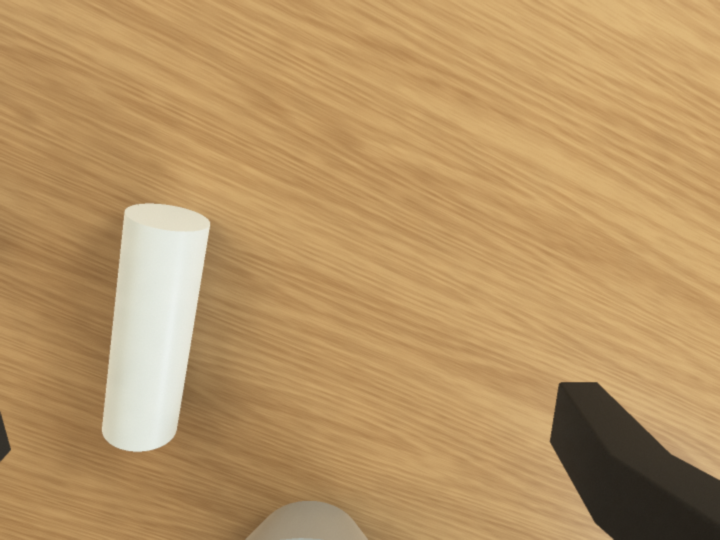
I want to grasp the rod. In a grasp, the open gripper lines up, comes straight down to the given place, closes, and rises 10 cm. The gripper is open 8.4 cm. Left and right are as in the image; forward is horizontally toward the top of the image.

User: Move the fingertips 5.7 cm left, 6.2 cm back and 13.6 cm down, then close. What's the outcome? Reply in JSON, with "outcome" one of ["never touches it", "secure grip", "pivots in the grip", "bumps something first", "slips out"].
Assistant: {"outcome": "secure grip"}

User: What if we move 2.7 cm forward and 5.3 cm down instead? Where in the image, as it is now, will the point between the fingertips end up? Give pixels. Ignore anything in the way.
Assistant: [301, 176]

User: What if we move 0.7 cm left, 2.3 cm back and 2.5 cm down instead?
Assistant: [266, 436]

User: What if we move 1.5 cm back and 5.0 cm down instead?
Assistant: [309, 343]

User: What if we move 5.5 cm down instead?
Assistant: [306, 283]

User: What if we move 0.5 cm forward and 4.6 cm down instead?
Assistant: [303, 276]

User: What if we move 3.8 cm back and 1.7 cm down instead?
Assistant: [300, 522]

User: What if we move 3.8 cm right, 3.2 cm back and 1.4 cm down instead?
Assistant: [488, 503]
